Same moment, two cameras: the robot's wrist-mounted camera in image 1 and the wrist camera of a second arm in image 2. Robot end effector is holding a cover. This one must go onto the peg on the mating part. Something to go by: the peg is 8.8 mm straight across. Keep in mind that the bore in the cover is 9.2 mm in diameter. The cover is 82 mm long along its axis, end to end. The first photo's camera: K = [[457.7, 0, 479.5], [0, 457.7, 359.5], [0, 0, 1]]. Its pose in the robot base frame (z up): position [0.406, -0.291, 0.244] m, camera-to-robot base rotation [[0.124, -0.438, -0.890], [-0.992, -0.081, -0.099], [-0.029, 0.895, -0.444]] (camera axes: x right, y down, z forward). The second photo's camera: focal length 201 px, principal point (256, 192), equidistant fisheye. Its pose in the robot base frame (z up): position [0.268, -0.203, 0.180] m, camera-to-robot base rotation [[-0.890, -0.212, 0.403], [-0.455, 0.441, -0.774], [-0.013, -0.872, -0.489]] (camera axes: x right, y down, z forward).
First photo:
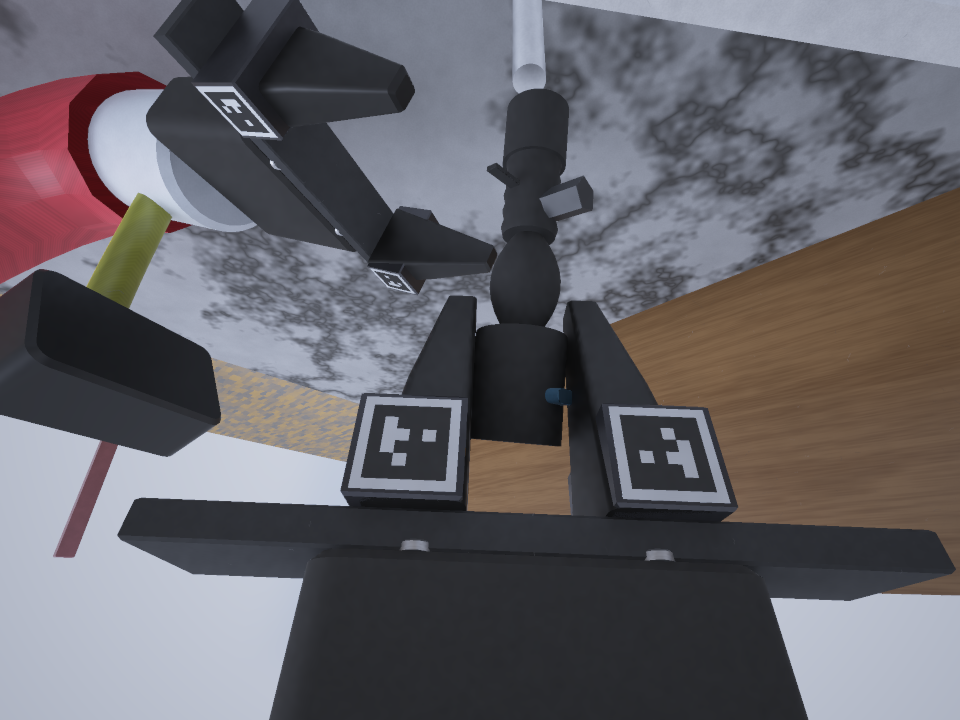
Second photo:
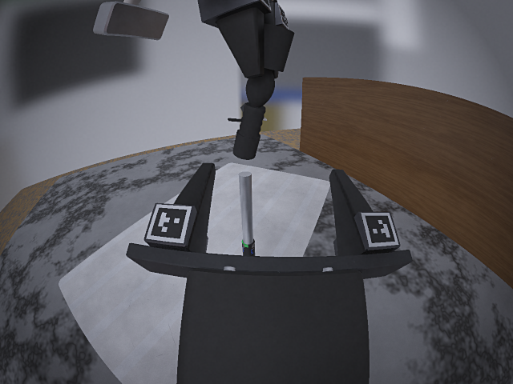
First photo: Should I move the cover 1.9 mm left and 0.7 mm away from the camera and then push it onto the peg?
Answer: Not yet. Swing the cover's back end 6° right and 16° toward the camera, pivoting on its leading end. Then make that move, and slide it straight on.

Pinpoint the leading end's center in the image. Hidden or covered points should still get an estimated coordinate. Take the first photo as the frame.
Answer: (538, 110)

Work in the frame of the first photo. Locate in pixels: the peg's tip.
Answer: (529, 80)

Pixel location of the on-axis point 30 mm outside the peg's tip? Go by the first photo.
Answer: (531, 160)

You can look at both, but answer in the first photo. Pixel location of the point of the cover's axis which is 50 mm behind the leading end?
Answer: (523, 303)

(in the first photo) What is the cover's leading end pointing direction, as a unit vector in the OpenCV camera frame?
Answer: [0.09, -0.98, 0.18]

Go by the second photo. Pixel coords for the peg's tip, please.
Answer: (245, 173)

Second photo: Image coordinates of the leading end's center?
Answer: (244, 154)

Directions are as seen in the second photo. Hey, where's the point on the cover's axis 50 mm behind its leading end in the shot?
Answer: (262, 79)

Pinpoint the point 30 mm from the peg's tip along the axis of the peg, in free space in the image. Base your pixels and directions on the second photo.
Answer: (243, 130)

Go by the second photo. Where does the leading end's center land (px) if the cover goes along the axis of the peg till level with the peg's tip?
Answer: (244, 172)

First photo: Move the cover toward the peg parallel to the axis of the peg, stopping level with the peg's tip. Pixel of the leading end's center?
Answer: (536, 77)
